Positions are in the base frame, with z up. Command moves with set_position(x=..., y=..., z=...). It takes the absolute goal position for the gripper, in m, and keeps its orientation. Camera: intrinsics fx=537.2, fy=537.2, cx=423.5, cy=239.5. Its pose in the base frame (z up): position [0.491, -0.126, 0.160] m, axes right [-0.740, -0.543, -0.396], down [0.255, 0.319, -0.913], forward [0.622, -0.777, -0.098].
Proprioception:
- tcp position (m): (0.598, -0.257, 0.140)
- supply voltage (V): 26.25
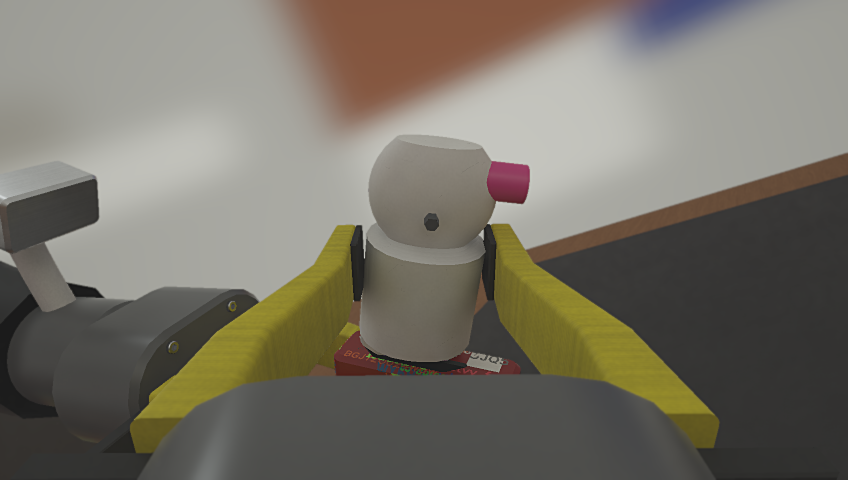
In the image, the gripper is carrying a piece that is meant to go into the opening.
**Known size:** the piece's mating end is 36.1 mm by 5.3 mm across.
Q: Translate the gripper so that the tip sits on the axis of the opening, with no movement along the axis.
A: set_position(x=0.598, y=-0.257, z=0.140)
